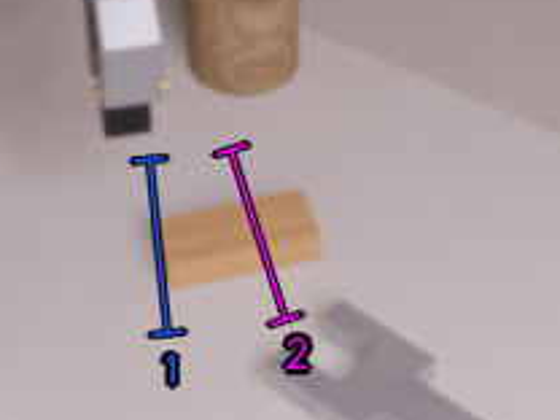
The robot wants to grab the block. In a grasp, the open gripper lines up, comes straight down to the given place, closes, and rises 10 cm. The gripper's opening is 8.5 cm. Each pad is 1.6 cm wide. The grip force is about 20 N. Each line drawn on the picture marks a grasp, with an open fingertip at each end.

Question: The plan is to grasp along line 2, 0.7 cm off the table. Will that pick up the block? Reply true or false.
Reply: true
